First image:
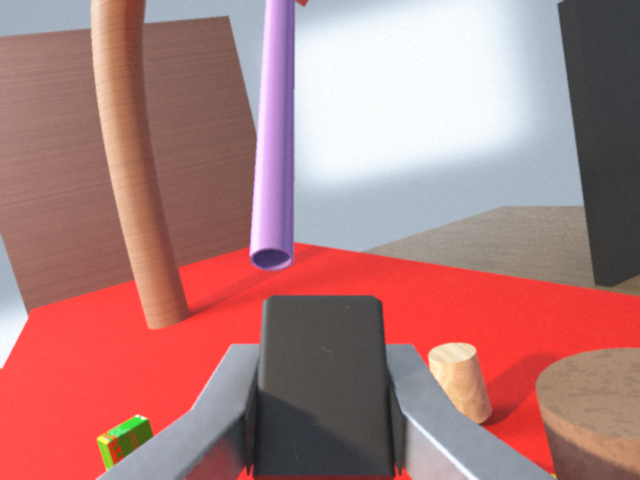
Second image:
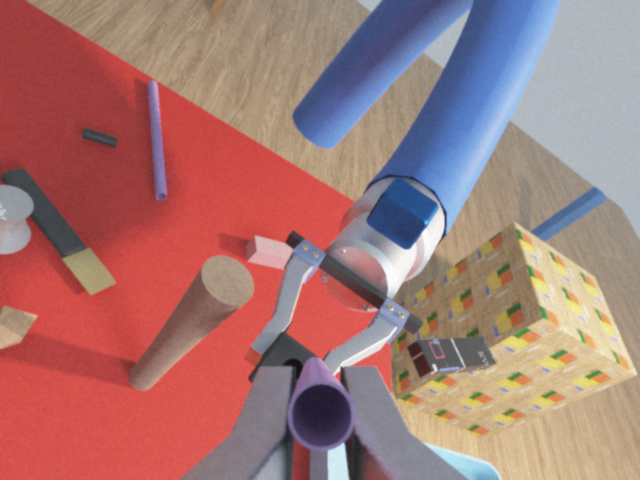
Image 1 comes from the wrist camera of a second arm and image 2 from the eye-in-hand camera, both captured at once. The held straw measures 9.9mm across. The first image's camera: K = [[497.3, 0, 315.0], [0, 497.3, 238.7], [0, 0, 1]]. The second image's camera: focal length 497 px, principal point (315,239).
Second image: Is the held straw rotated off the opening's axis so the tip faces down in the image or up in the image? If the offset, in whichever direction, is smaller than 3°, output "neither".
neither

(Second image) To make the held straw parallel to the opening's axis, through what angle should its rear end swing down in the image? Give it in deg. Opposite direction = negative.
-2

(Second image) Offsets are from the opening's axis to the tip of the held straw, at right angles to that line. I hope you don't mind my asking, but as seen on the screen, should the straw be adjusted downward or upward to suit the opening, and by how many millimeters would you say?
Downward, 0.6 mm

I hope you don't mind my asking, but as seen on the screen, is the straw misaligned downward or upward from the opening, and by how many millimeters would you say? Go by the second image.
Upward, 0.6 mm

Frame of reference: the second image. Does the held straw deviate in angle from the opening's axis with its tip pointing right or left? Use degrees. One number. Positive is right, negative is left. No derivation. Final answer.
0

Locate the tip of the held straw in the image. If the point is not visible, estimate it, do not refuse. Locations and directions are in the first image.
(271,259)

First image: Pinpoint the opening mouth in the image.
(308,314)

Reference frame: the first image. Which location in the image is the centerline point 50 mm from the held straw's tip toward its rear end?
(277,109)

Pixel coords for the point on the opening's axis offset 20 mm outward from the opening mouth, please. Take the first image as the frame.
(308,239)

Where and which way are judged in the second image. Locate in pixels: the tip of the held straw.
(314,368)

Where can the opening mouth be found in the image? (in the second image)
(292,369)

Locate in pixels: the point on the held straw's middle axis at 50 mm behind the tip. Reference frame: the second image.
(315,373)

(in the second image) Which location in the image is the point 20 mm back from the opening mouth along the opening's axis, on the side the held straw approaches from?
(291,369)

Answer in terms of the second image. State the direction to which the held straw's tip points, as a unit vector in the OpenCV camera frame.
[-0.01, 0.21, 0.98]

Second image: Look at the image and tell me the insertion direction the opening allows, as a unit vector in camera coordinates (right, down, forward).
[-0.01, 0.25, 0.97]

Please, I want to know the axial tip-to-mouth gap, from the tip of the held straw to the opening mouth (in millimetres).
10.5 mm

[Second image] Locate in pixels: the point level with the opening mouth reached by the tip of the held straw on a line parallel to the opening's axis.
(314,368)

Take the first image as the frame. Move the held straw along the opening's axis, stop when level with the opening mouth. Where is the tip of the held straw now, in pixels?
(269,302)

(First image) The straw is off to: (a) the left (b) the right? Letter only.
a

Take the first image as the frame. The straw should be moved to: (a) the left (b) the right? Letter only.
b
